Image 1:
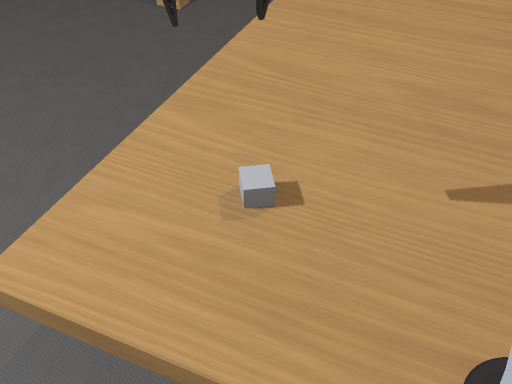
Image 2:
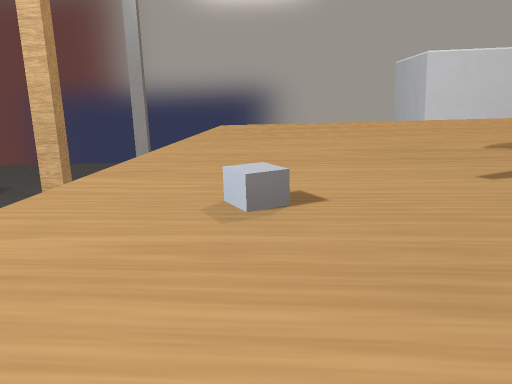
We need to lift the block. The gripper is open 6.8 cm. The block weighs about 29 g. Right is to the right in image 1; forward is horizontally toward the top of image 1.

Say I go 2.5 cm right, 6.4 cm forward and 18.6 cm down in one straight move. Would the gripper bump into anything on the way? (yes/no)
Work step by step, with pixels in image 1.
Path of the gripper's tip: (217, 19) to (251, 150)
Height above the table: 20.2 cm to 1.6 cm
Nothing is in the way.
Answer: no
